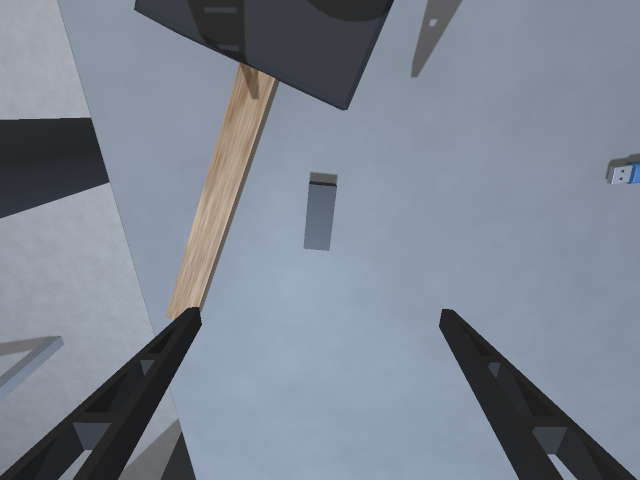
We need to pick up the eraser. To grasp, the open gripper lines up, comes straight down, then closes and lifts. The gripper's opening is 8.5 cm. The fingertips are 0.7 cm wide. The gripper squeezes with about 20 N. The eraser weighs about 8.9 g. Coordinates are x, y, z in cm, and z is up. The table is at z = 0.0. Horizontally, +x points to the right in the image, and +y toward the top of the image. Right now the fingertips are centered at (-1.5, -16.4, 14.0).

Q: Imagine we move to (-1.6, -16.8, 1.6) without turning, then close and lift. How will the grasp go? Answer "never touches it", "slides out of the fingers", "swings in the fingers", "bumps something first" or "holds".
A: never touches it
